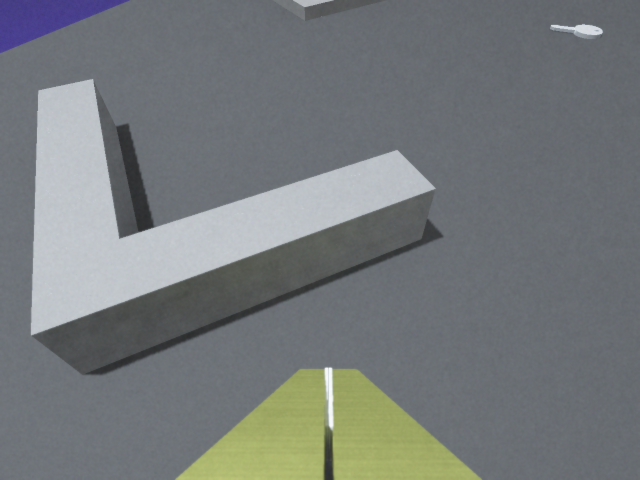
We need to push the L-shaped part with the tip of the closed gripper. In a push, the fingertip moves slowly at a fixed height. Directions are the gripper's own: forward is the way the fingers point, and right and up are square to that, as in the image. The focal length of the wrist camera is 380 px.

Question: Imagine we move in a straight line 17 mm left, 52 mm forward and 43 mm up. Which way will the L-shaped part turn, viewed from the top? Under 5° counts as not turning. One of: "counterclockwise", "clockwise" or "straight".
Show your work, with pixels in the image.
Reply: The push goes from (328, 381) to (288, 226).
In the image, it goes mostly up.
The center of mass is at (167, 211).
The push's line passes right of the center of mass.
Pushing up, right of the center of mass, turns it counterclockwise.
Answer: counterclockwise
